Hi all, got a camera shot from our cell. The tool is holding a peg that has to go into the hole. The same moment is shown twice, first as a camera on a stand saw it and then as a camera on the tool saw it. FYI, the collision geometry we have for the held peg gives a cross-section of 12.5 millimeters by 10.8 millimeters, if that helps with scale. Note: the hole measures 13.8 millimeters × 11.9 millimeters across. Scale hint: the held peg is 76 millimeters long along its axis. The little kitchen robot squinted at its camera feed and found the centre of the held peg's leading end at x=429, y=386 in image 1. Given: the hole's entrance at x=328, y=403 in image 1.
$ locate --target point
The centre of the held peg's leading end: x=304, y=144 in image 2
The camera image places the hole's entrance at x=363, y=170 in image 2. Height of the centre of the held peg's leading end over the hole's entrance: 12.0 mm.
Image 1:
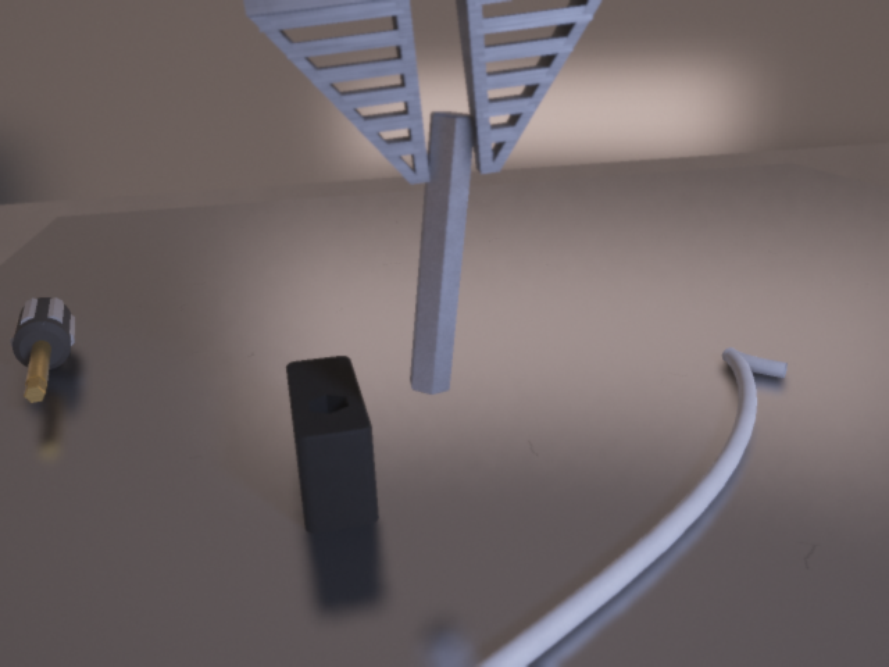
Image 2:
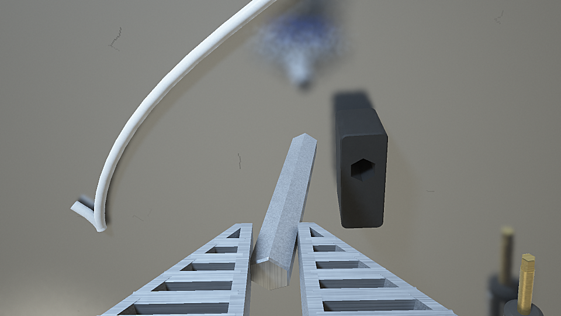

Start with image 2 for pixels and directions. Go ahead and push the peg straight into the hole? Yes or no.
No. Swing the peg's tail end 7 deg right, pivoting on its tip. Twist it 6 deg counterclockwise, as seen from its tail end. Move the peg 25 mm right and 25 mm to the far side. Then slide it straight in.
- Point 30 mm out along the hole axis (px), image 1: x=319, y=313
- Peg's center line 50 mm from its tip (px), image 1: x=444, y=214
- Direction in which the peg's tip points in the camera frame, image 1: [-0.09, 0.93, 0.35]
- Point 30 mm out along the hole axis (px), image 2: x=373, y=206
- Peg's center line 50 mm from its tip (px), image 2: x=285, y=213
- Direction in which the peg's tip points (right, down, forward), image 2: [0.19, -0.48, 0.86]
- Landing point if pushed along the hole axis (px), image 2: x=304, y=133
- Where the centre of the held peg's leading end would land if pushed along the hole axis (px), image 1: x=431, y=423
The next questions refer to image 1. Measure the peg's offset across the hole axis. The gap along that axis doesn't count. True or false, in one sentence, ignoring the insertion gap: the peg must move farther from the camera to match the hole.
True, it must move farther from the camera.
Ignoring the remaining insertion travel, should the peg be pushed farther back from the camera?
Yes.
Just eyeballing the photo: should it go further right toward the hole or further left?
It should go further left.
